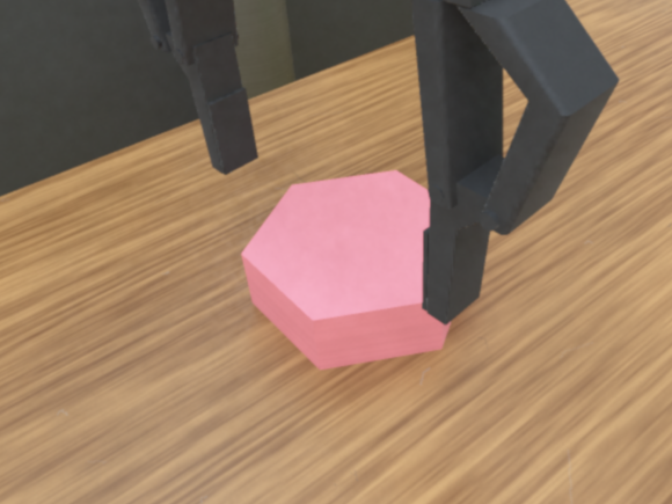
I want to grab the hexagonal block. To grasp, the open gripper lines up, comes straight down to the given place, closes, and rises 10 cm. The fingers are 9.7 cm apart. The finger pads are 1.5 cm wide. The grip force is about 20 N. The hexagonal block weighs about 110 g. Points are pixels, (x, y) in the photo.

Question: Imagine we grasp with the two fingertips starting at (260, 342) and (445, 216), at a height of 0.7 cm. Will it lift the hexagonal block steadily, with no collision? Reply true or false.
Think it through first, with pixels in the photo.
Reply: Way in: clear.
The fingers overlap it by 1.9 cm from their tips.
Width at the pads: 7.5 cm
Once gripped, the pads press on it head-on.
Weight: about 110 g
Center of mass: (361, 261), 0.0 cm horizontally from the middle of where it's gripped
The pads can hold that.
Answer: true
